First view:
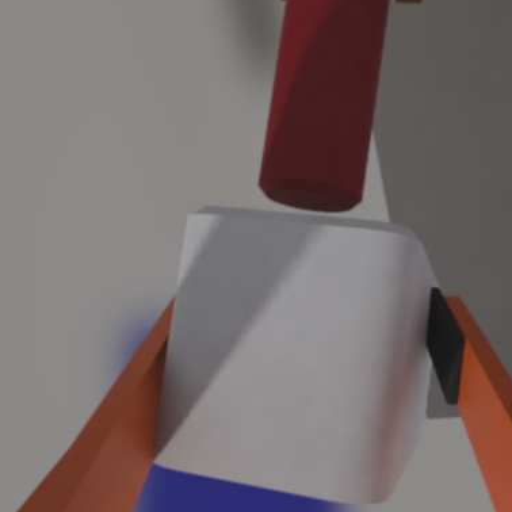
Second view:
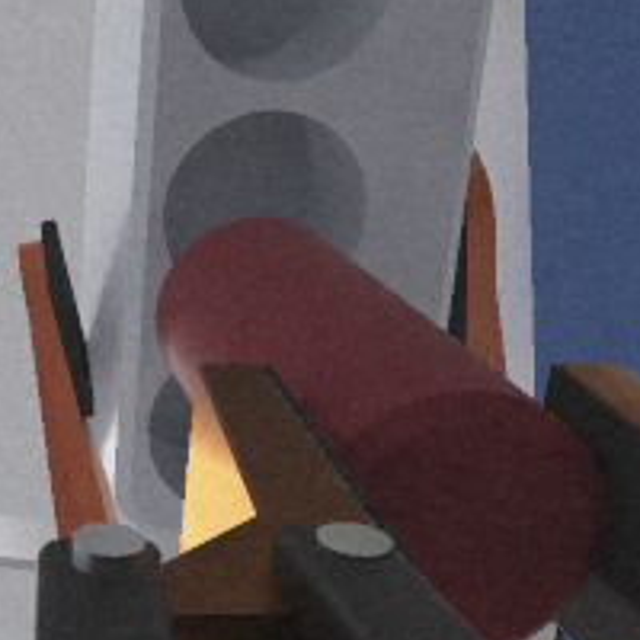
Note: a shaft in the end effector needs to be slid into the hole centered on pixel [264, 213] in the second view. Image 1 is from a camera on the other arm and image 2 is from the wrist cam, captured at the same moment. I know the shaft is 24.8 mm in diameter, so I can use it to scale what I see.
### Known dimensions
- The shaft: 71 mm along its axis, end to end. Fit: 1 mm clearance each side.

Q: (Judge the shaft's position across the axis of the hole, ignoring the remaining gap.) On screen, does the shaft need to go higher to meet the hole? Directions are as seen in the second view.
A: Yes
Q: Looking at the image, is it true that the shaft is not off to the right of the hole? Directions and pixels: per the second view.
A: Yes
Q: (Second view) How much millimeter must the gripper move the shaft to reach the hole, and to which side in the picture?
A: 3.4 mm to the right
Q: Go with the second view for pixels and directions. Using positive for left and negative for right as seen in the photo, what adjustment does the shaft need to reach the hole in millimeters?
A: -3.4 mm
